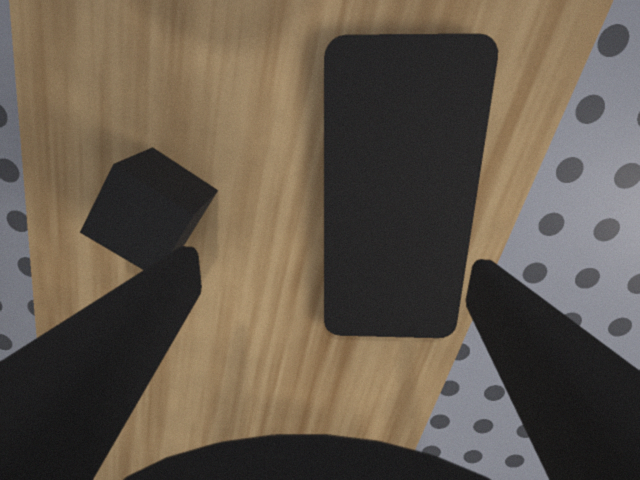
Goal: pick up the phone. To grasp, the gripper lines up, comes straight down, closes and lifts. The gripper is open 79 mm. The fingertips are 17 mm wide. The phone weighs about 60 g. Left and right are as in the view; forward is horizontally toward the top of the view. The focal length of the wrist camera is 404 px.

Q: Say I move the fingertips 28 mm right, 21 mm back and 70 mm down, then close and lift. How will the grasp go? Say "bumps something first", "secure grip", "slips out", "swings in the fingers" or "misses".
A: secure grip

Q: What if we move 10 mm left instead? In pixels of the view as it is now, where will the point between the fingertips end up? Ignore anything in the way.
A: (299, 275)

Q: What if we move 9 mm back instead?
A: (332, 302)

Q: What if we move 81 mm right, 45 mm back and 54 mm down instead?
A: (512, 311)

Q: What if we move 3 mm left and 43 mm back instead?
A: (321, 389)
